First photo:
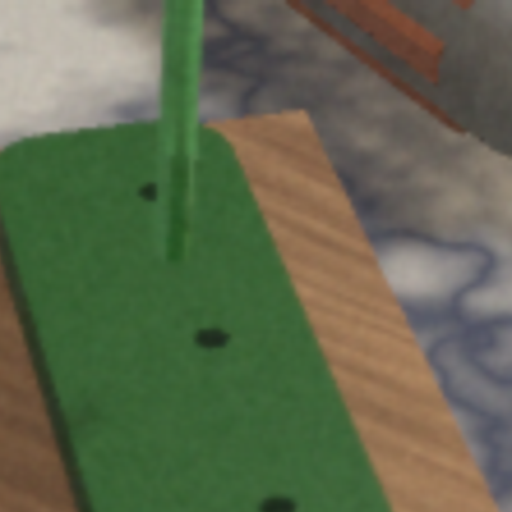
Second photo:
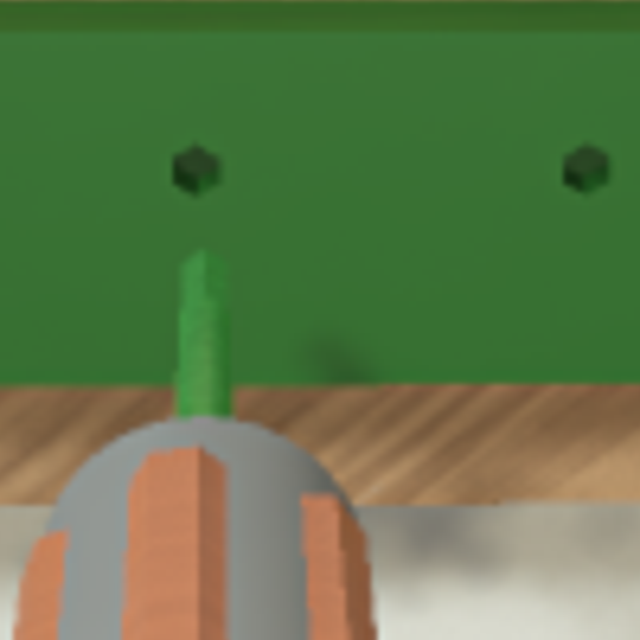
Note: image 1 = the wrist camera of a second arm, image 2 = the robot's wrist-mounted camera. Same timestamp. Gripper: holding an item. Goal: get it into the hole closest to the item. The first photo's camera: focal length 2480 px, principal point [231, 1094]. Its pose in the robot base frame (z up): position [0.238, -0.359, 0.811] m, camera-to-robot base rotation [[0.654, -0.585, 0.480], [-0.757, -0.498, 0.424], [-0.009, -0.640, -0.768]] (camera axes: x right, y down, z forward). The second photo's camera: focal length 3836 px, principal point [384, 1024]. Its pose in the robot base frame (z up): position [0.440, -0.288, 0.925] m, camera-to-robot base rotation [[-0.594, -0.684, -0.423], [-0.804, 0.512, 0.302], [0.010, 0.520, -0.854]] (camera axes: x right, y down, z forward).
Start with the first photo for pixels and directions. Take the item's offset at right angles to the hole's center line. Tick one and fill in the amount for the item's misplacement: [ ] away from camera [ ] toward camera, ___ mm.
Toward camera, 1 mm
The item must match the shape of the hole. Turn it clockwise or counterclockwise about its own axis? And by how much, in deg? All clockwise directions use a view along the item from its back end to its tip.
Can't tell exactly from this view: somewhere between 24.0° clockwise and 7.0° counterclockwise. I'd look again from closer, or from another side.
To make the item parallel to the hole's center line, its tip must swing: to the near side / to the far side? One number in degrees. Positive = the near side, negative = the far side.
1.0
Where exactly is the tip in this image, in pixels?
[171, 254]
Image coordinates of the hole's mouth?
[211, 338]
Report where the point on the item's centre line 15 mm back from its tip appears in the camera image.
[179, 88]
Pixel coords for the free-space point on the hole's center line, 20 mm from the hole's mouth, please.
[207, 124]
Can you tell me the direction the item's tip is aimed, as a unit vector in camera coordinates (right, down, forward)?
[-0.06, 0.63, 0.78]
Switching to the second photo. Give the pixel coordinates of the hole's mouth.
[195, 170]
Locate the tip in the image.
[204, 273]
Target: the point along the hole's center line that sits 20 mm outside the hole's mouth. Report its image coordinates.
[185, 282]
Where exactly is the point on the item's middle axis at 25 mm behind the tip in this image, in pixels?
[204, 401]
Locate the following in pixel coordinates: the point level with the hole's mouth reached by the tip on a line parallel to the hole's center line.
[209, 223]
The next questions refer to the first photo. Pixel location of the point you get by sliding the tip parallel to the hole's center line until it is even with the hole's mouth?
[174, 348]
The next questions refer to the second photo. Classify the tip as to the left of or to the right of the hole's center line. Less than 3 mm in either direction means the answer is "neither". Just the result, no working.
neither
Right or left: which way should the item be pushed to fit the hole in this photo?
It should be pushed to the left.
